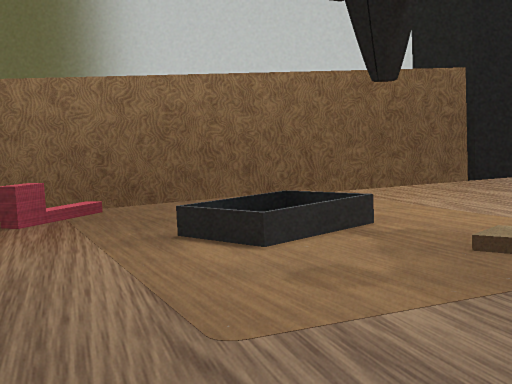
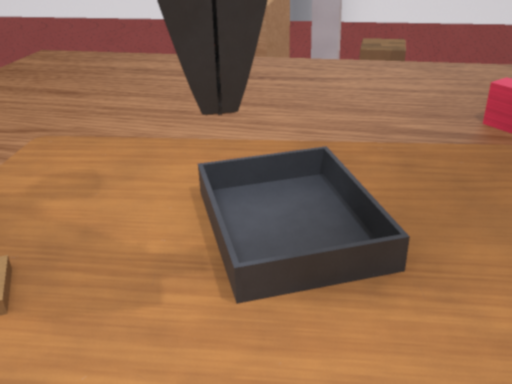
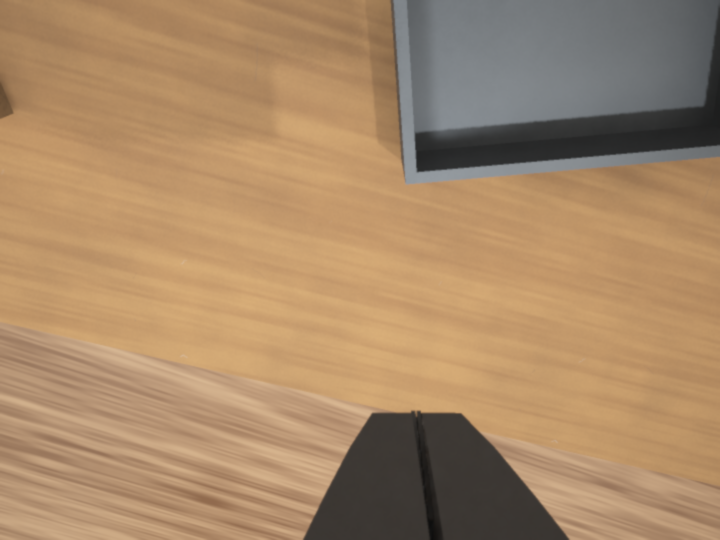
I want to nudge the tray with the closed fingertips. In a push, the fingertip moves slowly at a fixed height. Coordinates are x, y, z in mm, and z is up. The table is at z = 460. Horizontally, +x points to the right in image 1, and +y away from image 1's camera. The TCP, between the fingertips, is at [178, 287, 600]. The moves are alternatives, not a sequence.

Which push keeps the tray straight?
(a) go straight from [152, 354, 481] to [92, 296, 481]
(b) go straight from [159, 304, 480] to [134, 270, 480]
(a)
